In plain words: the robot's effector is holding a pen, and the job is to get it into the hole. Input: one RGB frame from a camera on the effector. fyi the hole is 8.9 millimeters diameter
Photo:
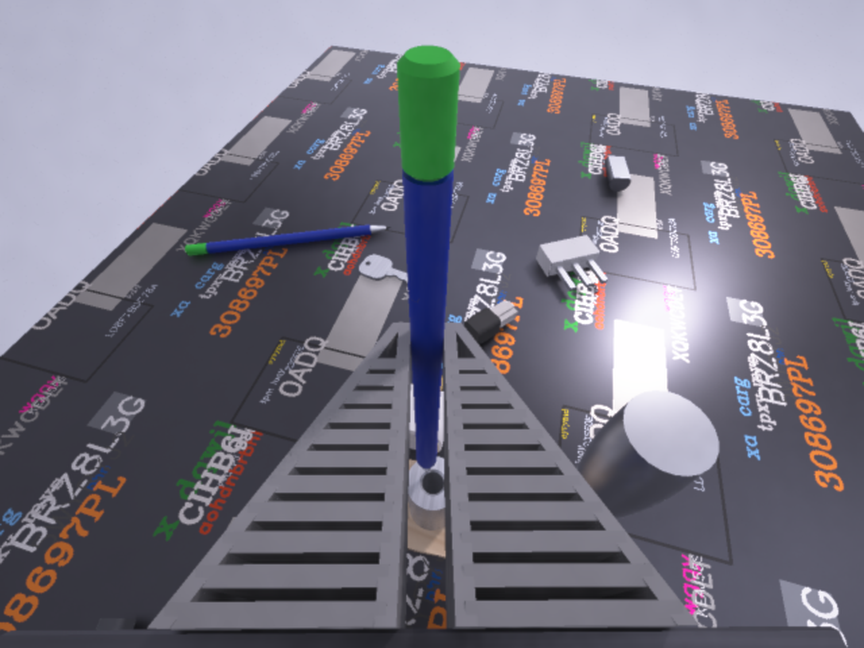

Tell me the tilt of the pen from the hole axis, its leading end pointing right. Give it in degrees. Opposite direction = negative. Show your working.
Leading end at [426, 472]
50 mm back along its center line: [426, 417]
If it were straight, that would be at [426, 419]
The difference has a component of 0.3 px right
At about 3.31 px/mm, that's 0.3 / 3.31 = 0.1 mm
Its tail end leans asin(0.1 / 50) = 0° that way
Answer: 0
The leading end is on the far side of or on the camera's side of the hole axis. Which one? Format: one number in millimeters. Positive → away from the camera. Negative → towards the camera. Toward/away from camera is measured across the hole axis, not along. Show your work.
Leading end at [426, 472], hole at [432, 482]
Gap along the axis ≈ 1.8 mm
Pushed straight in, it lands at [426, 473]
Its miss has a component of 8.3 px away from the camera
Scale that way ≈ 2.52 px/mm
Offset = 8.3 / 2.52 = 3.3 mm
Answer: 3.3
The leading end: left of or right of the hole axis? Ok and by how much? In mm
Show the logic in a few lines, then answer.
Leading end at [426, 472], hole at [432, 482]
Gap along the axis ≈ 1.8 mm
Pushed straight in, it lands at [426, 473]
Its miss has a component of 6.5 px left
Scale that way ≈ 2.5 px/mm
Offset = 6.5 / 2.5 = 2.6 mm
Answer: 2.6 mm left
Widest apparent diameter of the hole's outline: 23 px
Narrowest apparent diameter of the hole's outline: 22 px
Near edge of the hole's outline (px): [432, 493]
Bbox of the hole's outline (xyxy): [421, 471, 444, 493]
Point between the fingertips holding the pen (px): [427, 330]
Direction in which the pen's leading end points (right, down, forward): [-0.01, 0.59, 0.81]
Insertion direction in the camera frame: [-0.01, 0.59, 0.81]
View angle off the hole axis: 17°
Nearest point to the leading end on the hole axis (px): [432, 480]
